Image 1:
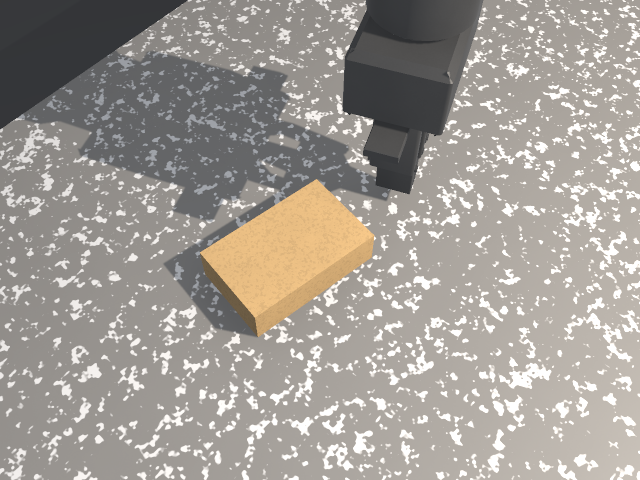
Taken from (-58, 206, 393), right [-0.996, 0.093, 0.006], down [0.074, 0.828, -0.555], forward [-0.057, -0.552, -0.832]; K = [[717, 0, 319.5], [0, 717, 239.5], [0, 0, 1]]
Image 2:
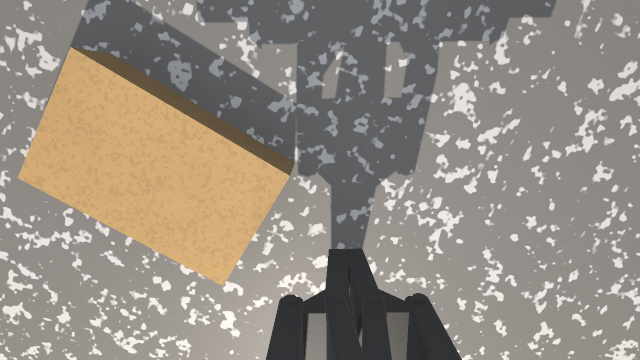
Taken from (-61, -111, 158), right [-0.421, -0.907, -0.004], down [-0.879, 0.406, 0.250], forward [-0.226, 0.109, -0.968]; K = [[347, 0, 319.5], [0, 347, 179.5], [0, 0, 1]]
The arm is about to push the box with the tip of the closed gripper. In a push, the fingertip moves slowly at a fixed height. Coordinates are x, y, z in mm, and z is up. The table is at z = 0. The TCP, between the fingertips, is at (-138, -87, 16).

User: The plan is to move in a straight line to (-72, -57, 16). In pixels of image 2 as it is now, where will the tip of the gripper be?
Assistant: (217, 170)

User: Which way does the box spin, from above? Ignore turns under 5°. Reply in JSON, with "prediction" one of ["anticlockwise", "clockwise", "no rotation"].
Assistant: {"prediction": "anticlockwise"}

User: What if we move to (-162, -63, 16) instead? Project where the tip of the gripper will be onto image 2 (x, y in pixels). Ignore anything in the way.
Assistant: (318, 332)

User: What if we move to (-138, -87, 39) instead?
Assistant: (349, 303)
